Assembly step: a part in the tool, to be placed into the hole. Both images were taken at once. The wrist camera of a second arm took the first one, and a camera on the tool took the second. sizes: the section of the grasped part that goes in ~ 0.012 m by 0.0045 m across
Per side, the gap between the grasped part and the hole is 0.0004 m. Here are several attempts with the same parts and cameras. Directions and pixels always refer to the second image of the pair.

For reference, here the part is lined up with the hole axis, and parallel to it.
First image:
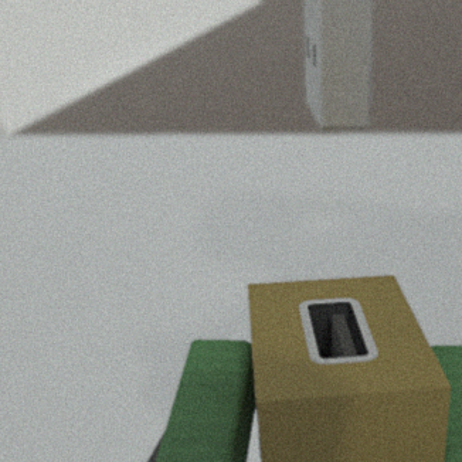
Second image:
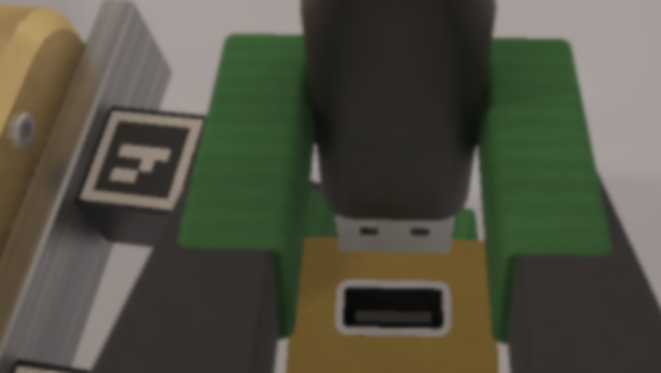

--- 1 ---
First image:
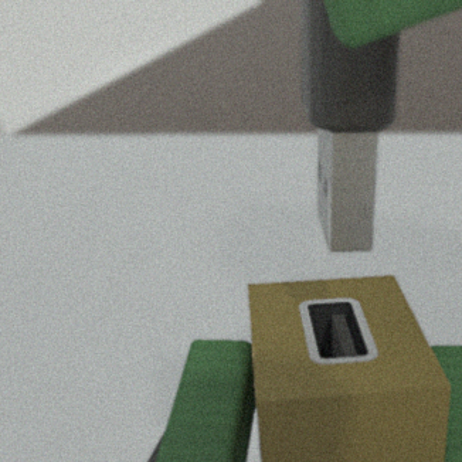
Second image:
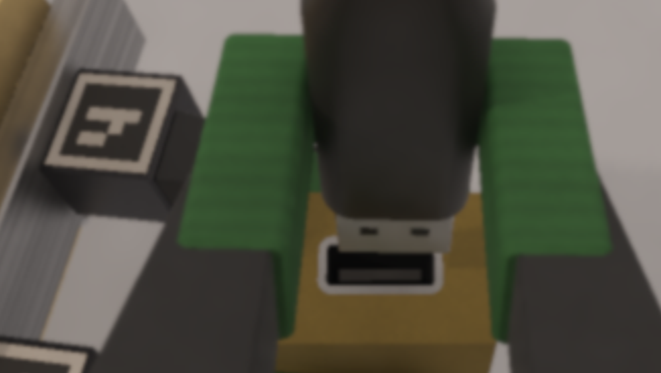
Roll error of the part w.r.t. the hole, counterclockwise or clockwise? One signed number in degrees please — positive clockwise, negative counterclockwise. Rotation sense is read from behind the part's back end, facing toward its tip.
1
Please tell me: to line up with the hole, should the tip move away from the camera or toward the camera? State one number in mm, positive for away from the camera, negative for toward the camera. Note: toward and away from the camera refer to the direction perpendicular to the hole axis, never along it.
1.0
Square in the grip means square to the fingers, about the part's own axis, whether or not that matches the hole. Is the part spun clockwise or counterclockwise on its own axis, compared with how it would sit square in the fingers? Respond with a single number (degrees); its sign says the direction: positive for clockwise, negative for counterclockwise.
0
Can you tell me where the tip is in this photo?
[394, 233]
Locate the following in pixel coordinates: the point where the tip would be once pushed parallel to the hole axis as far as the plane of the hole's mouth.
[394, 272]
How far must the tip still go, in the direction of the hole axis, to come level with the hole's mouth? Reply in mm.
10.9 mm

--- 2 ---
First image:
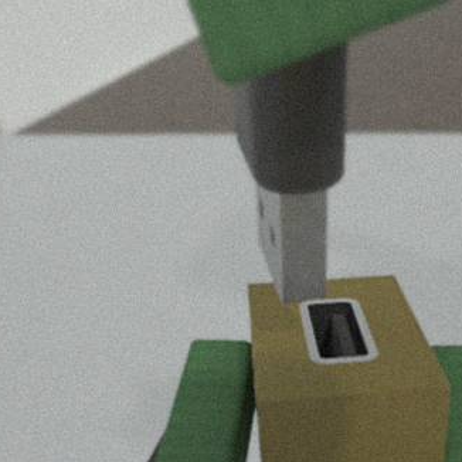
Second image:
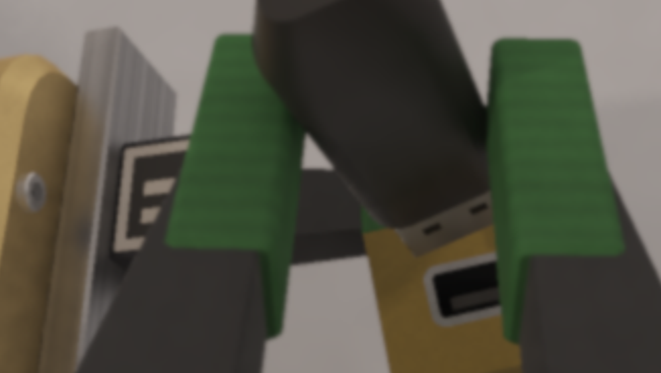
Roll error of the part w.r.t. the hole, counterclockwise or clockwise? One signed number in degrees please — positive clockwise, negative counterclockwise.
-8
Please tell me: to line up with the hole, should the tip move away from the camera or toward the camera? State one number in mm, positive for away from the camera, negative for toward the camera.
-4.7
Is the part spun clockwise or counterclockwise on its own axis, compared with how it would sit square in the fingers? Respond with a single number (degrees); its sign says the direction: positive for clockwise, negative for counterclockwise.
-20
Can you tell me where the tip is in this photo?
[458, 219]
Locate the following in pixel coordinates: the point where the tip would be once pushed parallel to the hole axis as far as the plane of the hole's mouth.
[462, 247]
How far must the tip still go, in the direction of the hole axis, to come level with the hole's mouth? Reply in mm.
8.5 mm

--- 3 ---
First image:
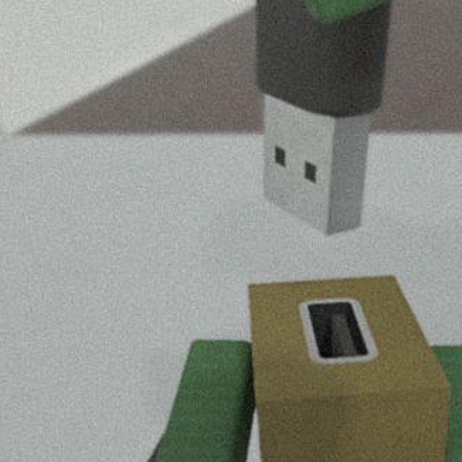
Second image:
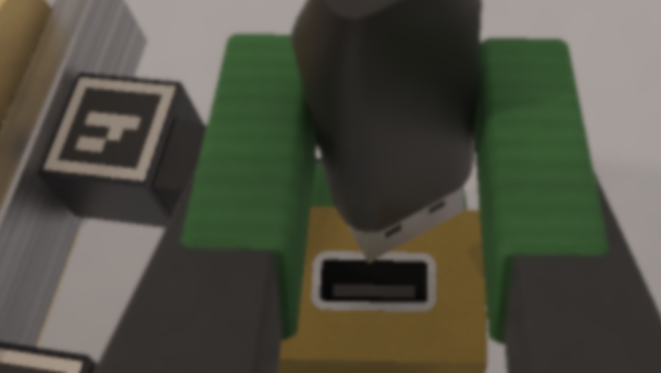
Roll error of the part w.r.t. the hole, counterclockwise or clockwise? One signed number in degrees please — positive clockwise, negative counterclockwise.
-30
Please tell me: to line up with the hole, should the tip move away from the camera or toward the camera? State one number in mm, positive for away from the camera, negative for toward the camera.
-2.2
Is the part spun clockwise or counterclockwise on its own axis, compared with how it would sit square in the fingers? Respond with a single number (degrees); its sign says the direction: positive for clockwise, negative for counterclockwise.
-30
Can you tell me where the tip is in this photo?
[406, 220]
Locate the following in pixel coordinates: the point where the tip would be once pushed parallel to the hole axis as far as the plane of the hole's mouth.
[404, 263]
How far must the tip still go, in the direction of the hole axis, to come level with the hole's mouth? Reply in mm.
12.4 mm

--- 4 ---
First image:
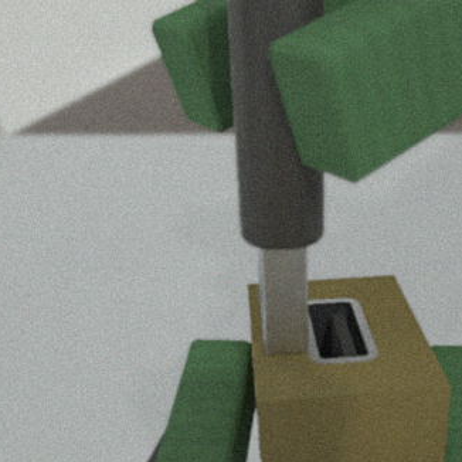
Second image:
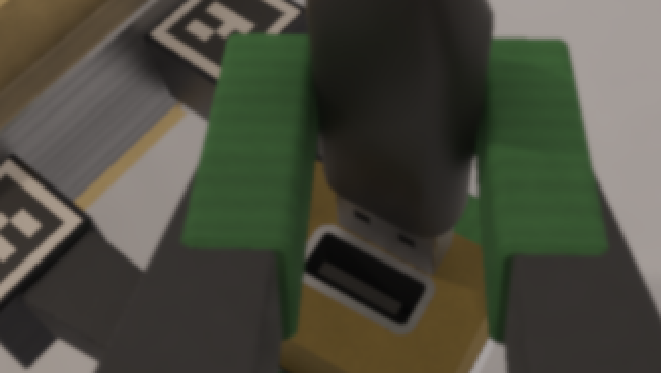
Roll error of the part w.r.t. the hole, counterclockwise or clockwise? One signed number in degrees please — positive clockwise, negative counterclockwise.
0
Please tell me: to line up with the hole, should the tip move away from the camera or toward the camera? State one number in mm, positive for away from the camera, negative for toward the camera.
-4.8
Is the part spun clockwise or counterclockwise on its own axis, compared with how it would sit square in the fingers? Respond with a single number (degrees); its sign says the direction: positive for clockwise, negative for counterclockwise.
29
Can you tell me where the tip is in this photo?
[394, 233]
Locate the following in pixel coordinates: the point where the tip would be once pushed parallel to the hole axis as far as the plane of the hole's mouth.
[394, 234]
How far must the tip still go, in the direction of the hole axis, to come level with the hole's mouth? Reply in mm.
0.3 mm

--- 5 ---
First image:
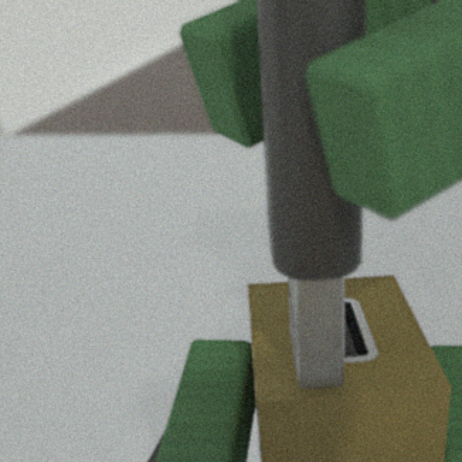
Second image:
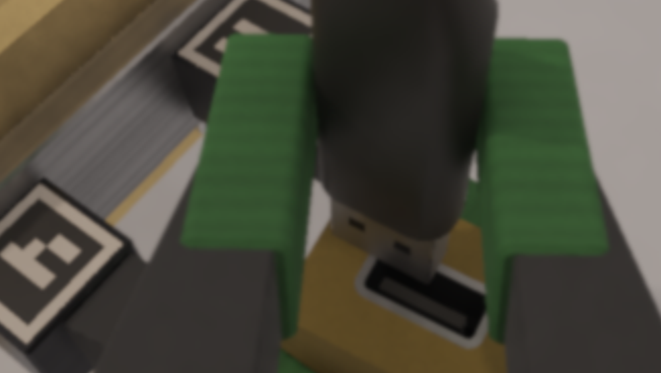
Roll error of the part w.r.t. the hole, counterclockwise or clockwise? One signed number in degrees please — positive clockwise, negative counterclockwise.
1
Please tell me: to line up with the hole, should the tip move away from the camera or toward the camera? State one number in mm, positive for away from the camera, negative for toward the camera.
-5.1
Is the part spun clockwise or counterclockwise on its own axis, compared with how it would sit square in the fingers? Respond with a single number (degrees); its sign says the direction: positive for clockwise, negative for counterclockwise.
27
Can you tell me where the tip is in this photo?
[388, 242]
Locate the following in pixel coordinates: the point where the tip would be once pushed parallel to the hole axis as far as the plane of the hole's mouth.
[388, 243]
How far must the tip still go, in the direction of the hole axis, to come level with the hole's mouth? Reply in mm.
0.1 mm
